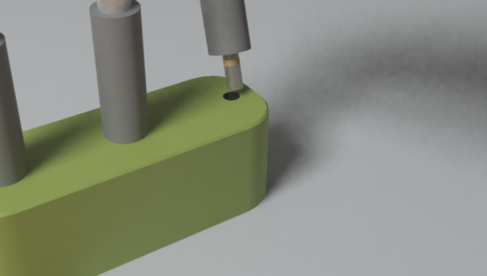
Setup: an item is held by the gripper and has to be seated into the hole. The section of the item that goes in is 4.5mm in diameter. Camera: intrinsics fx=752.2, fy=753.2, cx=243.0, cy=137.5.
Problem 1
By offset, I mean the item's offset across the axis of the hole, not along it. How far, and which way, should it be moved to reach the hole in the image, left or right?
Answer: 1.1 mm left
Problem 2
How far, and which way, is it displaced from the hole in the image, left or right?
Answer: 1.1 mm right
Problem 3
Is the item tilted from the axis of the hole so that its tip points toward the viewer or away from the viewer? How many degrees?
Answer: 19° toward
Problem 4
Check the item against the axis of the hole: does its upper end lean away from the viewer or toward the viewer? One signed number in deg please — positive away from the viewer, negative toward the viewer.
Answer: 19
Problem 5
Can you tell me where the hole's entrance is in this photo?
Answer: [231, 96]
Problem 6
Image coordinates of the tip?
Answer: [235, 88]
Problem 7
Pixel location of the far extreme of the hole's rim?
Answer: [231, 91]
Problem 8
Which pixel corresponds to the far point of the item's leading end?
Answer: [236, 87]
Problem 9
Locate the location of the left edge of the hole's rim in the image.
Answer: [222, 96]
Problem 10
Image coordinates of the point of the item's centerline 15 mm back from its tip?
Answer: [227, 35]
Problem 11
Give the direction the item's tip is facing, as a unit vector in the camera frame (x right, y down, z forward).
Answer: [0.15, 0.96, 0.25]
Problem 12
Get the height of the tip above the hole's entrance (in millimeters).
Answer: 2.2
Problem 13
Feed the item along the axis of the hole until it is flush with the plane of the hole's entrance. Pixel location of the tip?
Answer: [235, 95]
